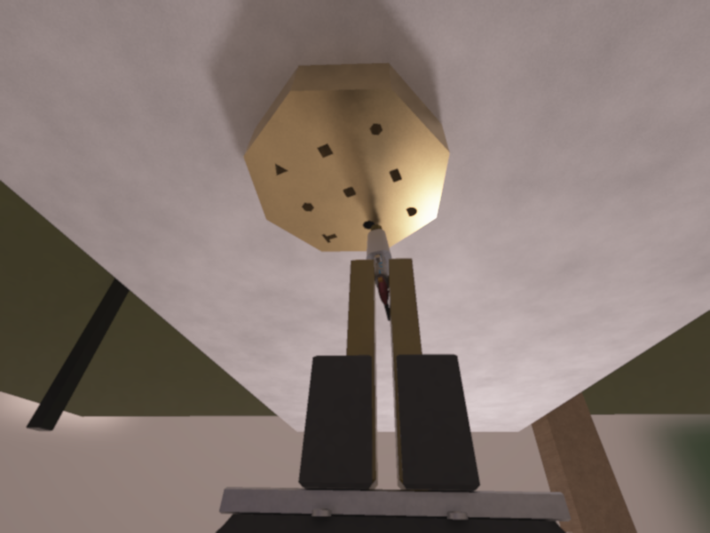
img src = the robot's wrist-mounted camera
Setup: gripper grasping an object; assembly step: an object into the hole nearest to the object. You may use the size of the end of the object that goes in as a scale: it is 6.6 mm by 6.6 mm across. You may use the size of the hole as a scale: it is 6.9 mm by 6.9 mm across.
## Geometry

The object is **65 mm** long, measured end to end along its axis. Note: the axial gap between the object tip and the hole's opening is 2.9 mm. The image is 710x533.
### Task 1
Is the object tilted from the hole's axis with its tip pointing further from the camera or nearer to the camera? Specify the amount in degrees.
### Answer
20° further

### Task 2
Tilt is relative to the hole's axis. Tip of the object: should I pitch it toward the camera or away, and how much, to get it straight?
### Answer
Toward, 20°

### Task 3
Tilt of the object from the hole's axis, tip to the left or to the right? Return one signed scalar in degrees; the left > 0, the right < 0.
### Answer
2

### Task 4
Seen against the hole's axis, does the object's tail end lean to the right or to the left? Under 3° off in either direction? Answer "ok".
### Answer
ok

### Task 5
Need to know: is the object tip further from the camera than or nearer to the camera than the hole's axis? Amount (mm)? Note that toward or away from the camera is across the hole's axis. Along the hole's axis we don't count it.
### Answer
1 mm further

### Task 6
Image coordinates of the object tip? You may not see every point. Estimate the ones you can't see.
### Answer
(376, 229)

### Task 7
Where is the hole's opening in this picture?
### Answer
(368, 225)

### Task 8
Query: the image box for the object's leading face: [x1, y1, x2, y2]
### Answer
[370, 223, 382, 234]

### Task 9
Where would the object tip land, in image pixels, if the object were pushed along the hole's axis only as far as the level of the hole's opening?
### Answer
(376, 225)

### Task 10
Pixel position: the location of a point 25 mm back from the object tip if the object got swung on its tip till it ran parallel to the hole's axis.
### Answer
(377, 263)
